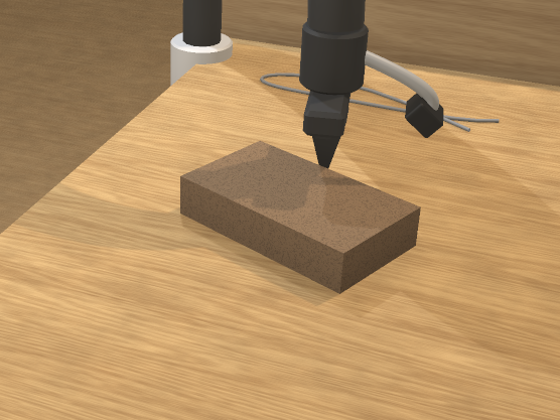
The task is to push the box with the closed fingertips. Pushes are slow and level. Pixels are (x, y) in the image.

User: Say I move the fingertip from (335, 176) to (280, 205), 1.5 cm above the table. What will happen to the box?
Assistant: It slides, and turns counterclockwise by about 25° (seen from above).
